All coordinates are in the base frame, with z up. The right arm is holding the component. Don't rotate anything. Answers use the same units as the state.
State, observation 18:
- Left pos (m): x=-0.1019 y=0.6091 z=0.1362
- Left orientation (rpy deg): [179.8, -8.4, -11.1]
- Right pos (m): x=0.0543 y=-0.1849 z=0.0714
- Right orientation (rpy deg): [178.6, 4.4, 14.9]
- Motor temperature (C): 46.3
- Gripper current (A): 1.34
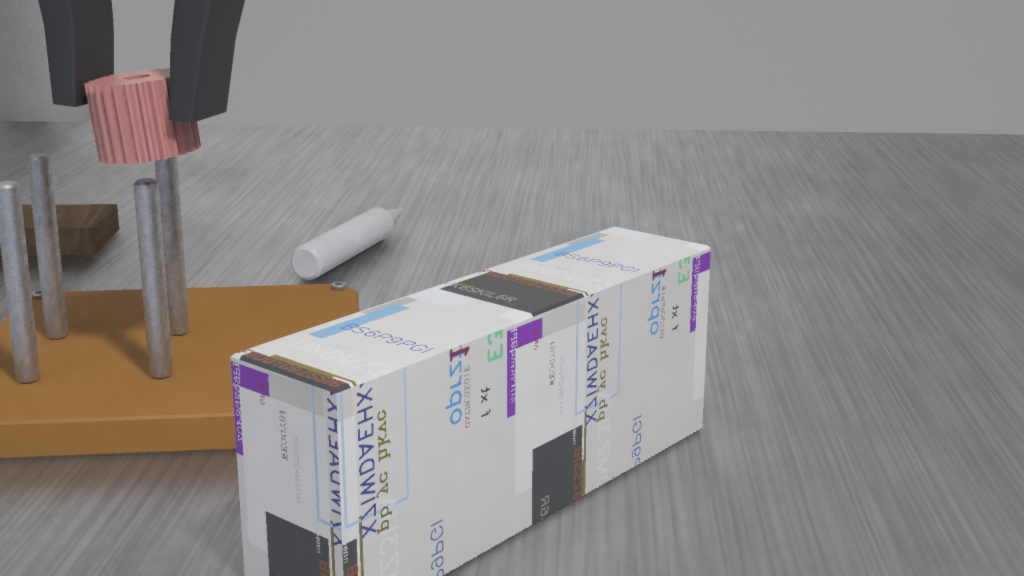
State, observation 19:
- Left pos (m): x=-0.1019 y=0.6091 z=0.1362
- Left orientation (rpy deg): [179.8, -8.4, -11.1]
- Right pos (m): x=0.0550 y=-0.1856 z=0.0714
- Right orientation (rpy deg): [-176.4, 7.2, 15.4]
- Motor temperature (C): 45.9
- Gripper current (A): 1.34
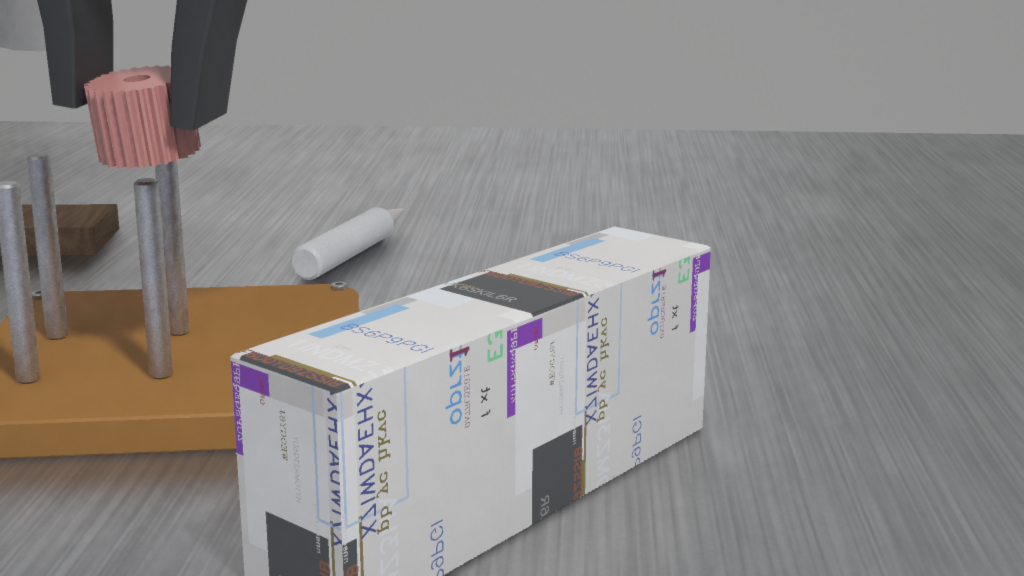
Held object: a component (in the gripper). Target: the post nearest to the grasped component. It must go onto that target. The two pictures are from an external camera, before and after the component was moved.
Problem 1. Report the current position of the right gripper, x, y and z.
x=0.0550 y=-0.1856 z=0.0714

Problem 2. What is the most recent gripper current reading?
1.34 A
